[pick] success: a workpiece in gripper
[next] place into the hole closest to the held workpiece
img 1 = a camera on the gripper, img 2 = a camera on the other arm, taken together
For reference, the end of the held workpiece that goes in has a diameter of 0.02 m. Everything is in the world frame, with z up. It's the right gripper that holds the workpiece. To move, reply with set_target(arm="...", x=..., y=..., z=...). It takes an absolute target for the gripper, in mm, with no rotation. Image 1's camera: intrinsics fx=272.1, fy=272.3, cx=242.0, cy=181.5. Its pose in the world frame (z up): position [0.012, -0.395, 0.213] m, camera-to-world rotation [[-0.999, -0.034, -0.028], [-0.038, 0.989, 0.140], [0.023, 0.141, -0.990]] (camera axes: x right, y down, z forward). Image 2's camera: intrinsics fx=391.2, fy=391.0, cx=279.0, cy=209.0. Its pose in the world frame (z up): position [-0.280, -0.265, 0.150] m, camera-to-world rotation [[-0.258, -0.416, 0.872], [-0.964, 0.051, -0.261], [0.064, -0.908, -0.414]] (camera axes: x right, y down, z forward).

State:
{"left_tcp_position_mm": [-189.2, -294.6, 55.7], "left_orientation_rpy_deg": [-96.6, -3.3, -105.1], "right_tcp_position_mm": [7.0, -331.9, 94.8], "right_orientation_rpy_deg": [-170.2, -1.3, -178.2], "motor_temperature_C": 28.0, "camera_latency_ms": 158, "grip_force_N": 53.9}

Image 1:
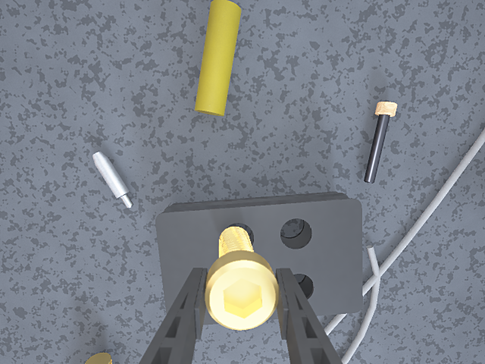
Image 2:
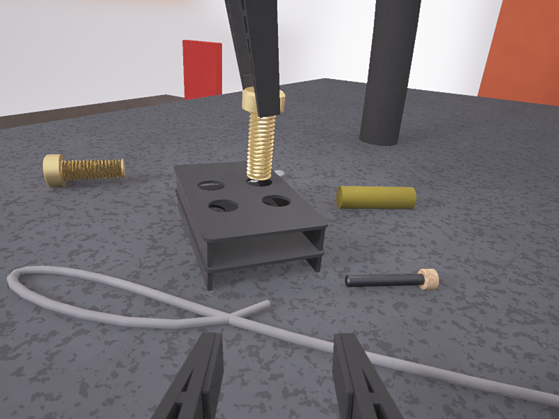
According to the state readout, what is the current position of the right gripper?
[7.0, -331.9, 94.8]
